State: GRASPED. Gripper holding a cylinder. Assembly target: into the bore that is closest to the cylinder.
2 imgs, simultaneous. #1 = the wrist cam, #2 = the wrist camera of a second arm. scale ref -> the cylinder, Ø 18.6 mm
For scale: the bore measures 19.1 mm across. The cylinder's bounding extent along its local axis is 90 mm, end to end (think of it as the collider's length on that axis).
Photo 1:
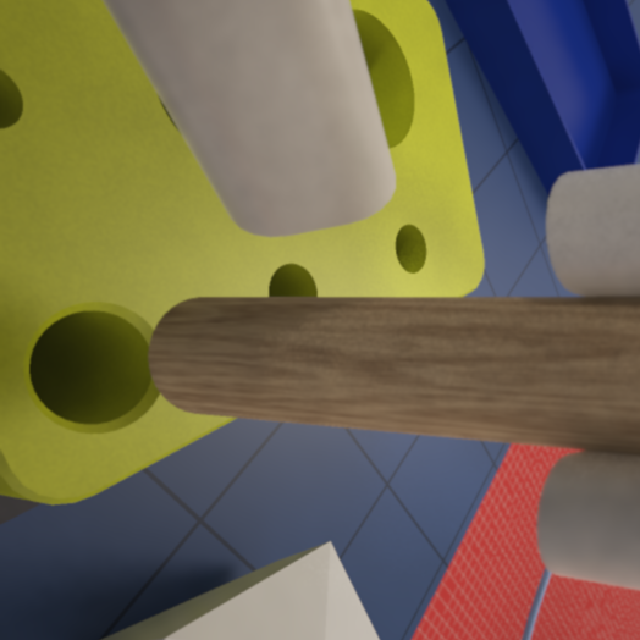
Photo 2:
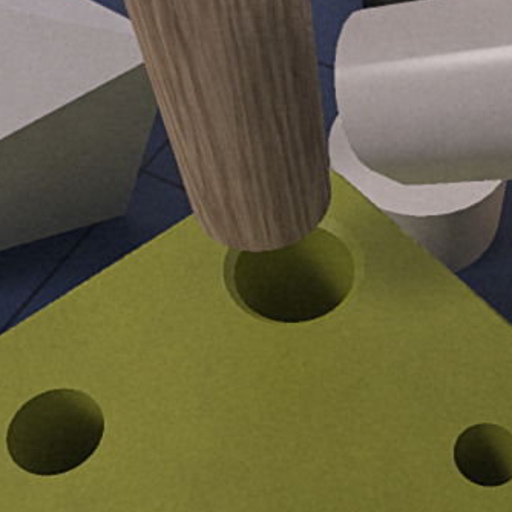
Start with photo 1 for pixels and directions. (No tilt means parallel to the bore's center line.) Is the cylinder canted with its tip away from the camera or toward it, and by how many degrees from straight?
Tip toward the camera, 1.9°

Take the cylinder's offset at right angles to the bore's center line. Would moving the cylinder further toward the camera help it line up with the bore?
Yes

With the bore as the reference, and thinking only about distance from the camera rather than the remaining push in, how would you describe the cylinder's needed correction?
Closer to the camera

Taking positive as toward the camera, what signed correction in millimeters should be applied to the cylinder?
+3 mm

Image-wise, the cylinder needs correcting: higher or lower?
Lower
